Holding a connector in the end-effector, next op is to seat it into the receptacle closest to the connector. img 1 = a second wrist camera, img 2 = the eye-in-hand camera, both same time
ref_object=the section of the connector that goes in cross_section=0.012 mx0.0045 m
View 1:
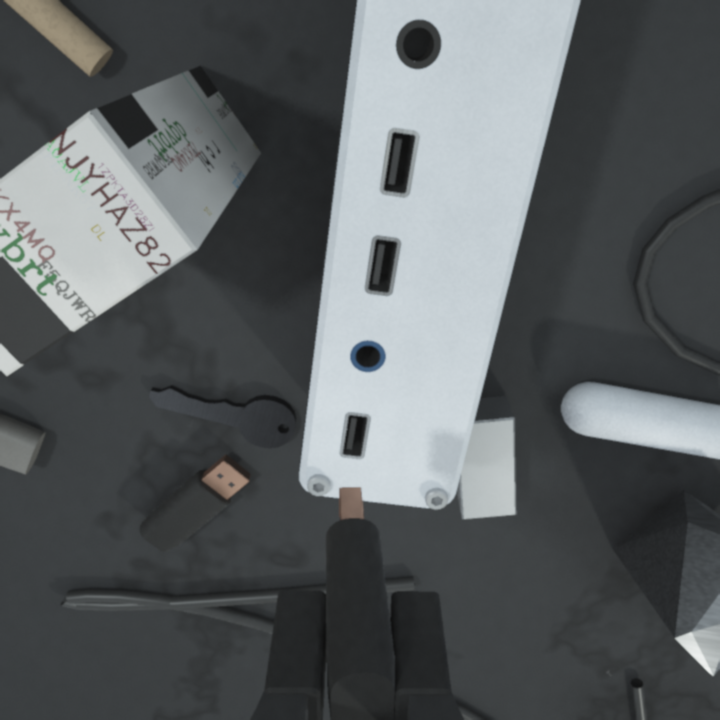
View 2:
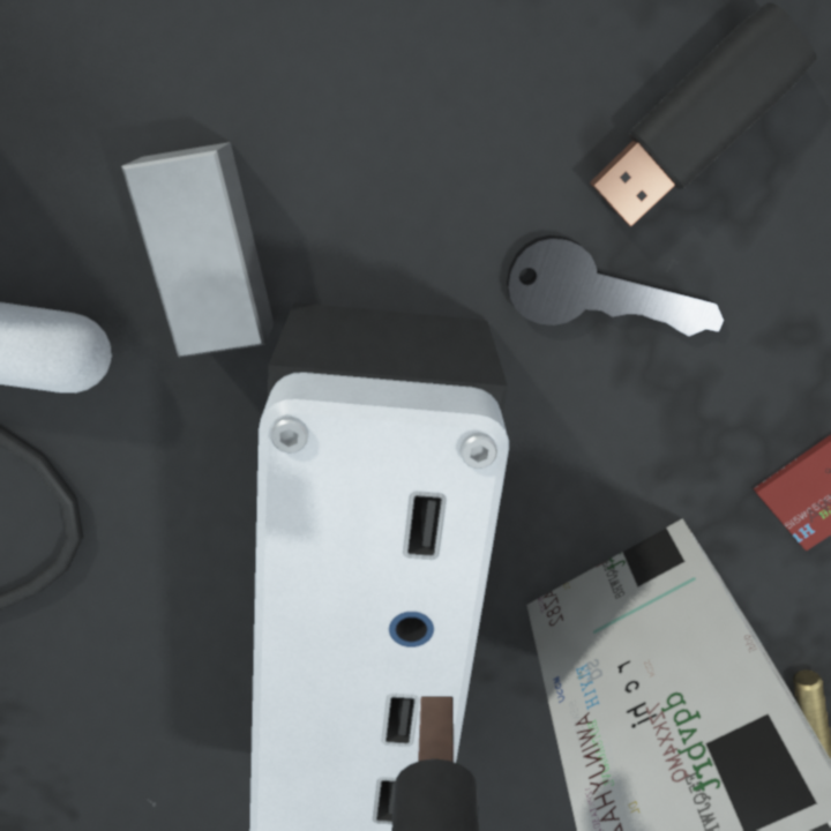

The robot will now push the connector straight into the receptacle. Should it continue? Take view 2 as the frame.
No. Swing the connector's tail end 3° to the right, pivoting on its leading end. Turn it 8° clockwise, as seen from its tail end. Shift the connector 7.8 mm toward the viewer. Then push it straight in.
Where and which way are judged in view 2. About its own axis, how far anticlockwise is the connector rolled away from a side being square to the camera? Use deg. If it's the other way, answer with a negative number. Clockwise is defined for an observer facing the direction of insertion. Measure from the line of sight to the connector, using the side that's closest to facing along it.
2
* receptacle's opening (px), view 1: (355, 436)
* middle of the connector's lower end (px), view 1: (350, 510)
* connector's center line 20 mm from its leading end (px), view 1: (354, 580)
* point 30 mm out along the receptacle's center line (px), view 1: (353, 511)
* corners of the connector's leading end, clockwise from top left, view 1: (338, 486), (361, 485), (361, 533), (339, 533)
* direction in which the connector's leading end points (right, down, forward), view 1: [-0.05, -0.44, 0.90]
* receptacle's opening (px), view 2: (424, 526)
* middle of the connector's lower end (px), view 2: (437, 726)
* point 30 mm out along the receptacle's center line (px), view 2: (429, 638)
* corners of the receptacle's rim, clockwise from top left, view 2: (413, 494), (442, 497), (434, 556), (407, 554)
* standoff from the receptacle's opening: 39.1 mm
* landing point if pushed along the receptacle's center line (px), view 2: (428, 562)
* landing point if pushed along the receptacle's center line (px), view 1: (352, 410)
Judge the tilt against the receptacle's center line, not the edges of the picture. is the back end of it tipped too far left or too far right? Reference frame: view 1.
right
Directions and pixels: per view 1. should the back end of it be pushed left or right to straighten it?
left
